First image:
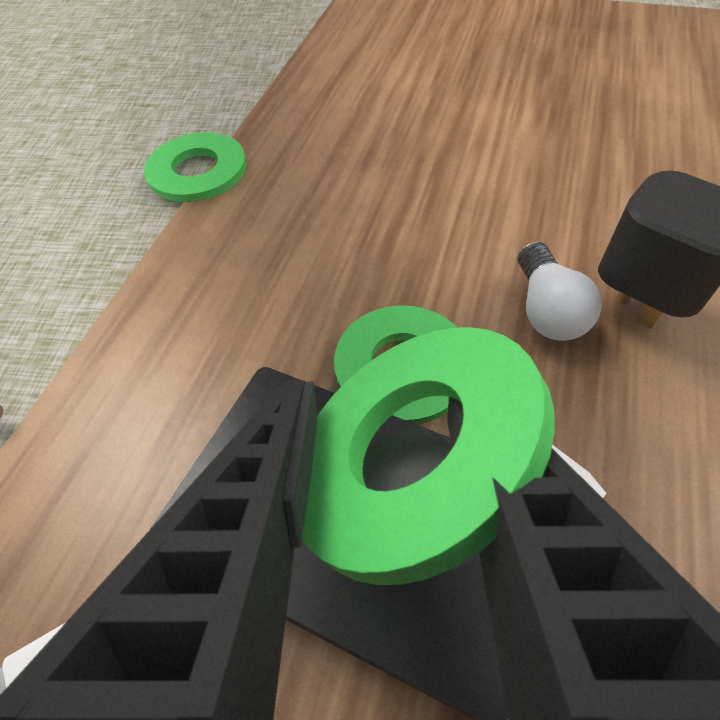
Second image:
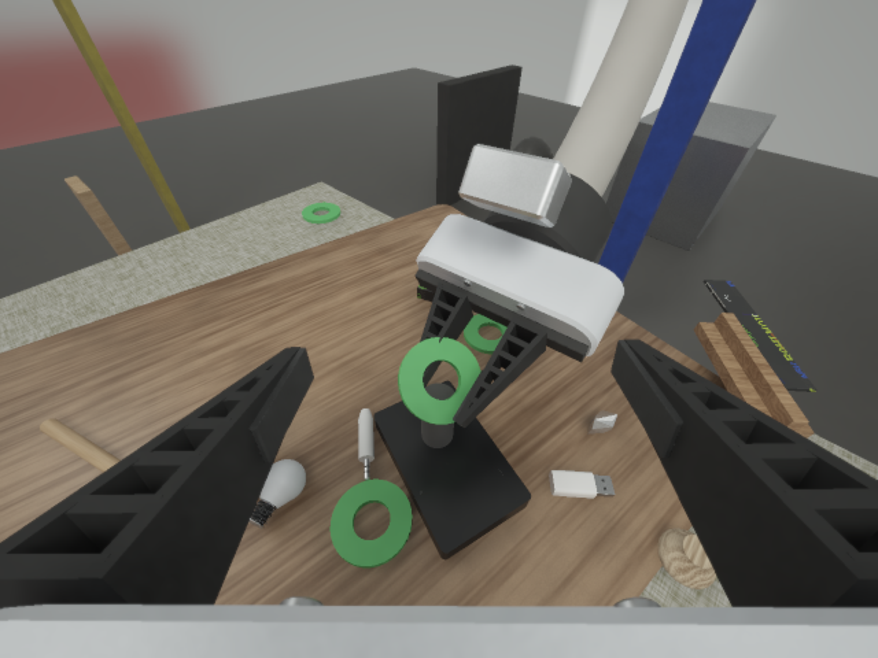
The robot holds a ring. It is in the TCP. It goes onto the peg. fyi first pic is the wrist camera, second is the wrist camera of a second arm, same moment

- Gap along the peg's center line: 16.1 mm
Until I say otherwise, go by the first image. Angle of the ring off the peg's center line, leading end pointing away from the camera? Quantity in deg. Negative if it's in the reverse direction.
-11
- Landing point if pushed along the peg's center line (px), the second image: (439, 396)
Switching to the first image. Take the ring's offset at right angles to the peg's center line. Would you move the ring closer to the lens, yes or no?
No
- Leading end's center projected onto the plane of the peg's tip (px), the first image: (413, 481)
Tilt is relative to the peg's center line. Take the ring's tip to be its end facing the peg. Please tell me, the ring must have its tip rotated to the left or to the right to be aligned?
To the left.
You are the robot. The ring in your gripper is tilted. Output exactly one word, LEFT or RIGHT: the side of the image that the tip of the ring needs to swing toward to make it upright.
LEFT
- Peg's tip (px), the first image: (412, 476)
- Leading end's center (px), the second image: (439, 380)
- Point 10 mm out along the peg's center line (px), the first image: (414, 456)
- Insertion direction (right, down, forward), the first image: [0.05, 0.56, 0.83]
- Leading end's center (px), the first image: (416, 447)
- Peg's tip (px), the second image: (438, 397)
